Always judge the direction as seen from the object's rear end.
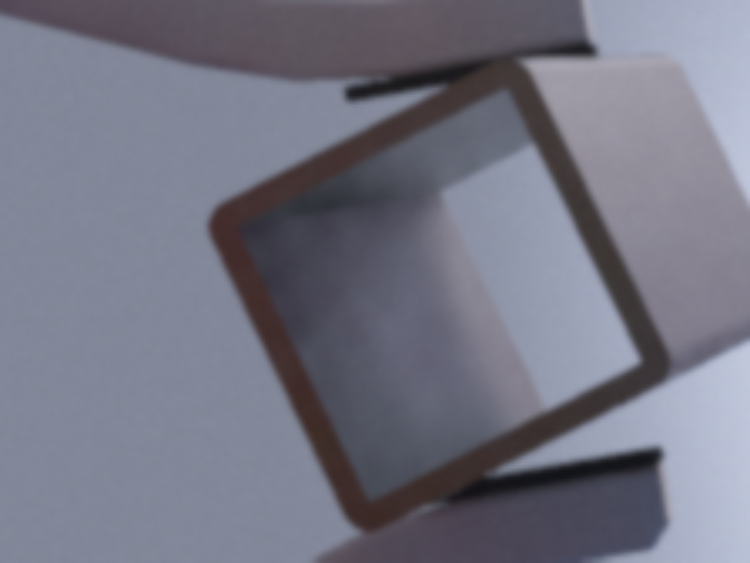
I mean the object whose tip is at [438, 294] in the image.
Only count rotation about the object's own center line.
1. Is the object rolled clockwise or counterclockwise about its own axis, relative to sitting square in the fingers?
Clockwise
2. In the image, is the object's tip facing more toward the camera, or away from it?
Toward
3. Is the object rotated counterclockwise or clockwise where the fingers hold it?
Clockwise
